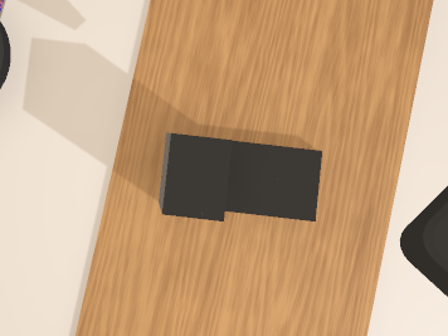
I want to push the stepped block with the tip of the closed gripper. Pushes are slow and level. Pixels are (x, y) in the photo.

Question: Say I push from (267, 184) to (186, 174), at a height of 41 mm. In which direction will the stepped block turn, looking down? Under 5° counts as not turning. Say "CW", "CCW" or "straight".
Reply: straight
